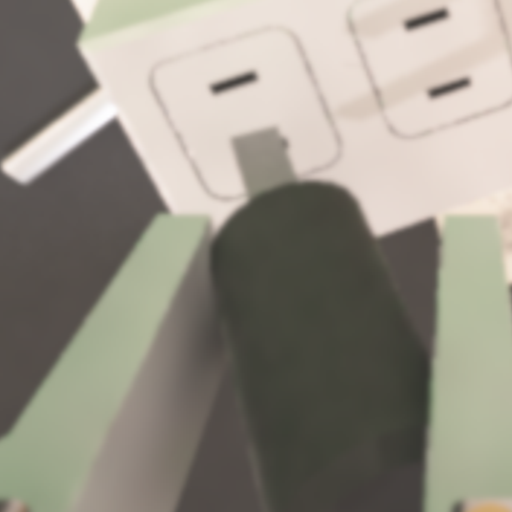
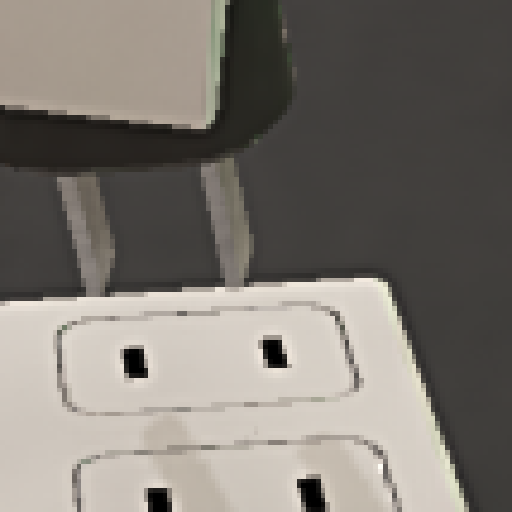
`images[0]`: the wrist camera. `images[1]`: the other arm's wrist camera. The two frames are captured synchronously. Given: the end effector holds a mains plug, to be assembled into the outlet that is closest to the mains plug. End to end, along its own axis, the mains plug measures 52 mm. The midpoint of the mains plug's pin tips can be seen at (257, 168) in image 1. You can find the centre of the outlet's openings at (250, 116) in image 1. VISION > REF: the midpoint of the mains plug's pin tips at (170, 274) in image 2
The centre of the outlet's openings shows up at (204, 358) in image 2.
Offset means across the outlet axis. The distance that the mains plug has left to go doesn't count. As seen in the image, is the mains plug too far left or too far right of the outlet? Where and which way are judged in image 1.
Too far right
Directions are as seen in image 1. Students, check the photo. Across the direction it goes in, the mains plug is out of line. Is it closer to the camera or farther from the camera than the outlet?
Farther
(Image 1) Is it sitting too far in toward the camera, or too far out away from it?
Too far out away from it
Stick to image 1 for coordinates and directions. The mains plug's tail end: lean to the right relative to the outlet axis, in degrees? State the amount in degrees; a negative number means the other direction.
+14
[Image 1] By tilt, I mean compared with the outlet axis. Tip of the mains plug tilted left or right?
Left
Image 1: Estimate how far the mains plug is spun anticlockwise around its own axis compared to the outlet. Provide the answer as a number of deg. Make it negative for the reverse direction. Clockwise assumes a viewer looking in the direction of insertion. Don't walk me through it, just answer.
-15
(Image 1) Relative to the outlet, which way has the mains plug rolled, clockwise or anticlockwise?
Clockwise
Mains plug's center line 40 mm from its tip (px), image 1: (346, 432)
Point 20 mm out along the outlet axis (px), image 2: (197, 151)
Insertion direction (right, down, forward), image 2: [0.05, 0.88, 0.46]
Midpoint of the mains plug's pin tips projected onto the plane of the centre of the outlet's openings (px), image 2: (174, 361)
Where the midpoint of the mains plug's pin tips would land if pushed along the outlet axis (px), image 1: (259, 130)
